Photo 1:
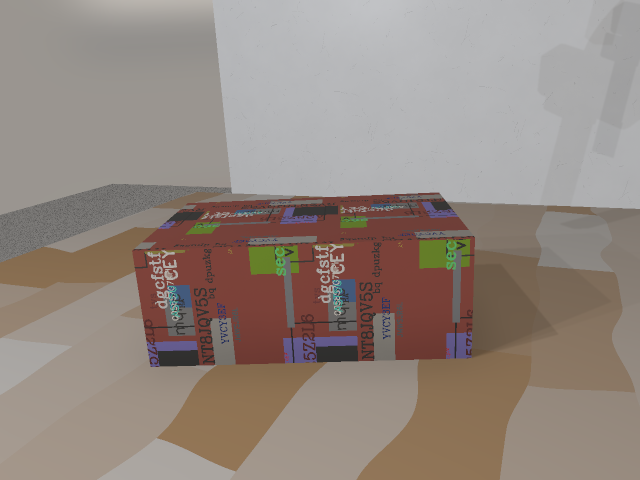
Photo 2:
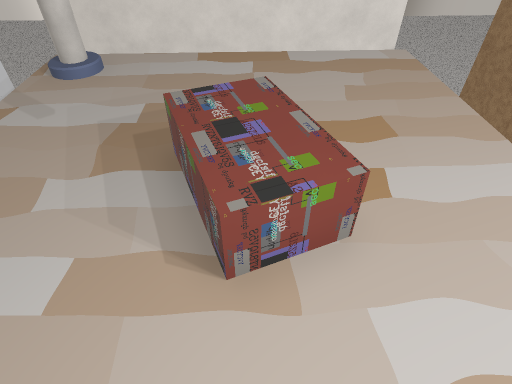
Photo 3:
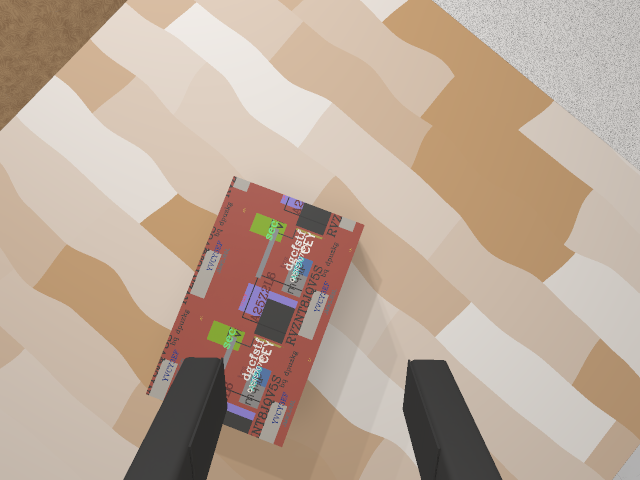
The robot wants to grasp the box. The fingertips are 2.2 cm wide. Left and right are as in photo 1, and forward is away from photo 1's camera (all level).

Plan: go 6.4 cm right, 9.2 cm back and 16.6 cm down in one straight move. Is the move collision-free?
Yes
